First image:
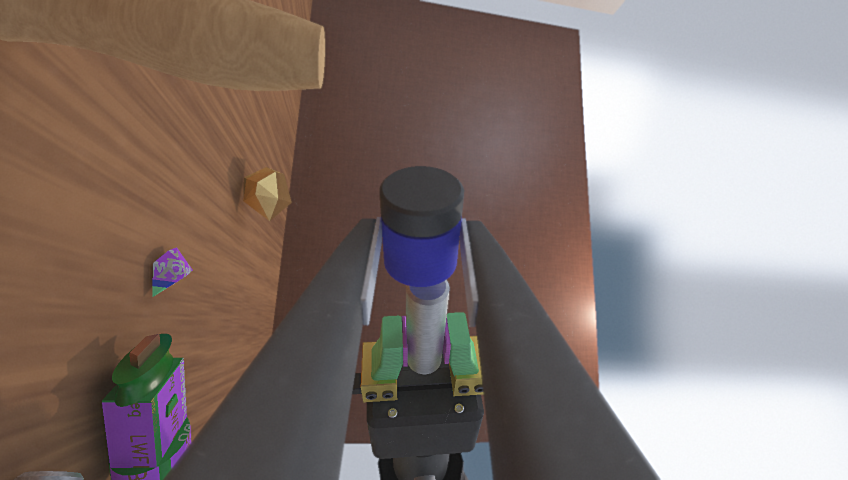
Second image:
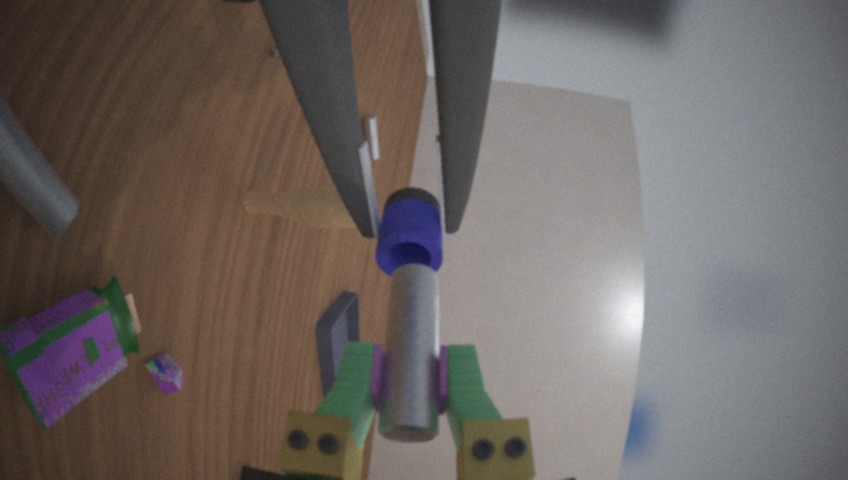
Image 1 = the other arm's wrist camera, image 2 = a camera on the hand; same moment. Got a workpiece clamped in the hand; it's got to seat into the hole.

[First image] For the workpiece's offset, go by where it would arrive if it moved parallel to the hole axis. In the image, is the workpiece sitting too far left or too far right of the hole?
Right
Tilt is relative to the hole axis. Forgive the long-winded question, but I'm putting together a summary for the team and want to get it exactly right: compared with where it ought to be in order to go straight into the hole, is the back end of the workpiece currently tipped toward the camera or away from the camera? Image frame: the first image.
Away
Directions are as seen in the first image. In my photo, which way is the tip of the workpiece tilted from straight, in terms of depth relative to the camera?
Toward the camera
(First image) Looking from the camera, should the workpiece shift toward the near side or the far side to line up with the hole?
Far side
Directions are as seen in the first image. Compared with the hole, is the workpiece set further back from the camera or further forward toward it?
Further forward
